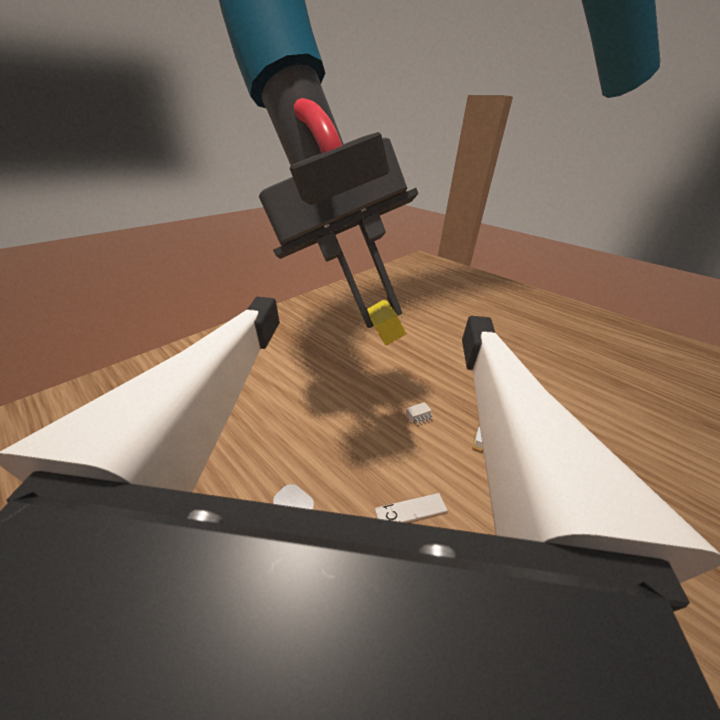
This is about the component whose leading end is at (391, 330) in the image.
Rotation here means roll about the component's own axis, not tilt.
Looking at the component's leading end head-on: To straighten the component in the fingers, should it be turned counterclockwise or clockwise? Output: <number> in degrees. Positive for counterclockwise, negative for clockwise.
-8

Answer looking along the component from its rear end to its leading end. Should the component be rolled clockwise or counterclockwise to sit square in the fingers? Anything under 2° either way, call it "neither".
Counterclockwise

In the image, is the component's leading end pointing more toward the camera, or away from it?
Toward
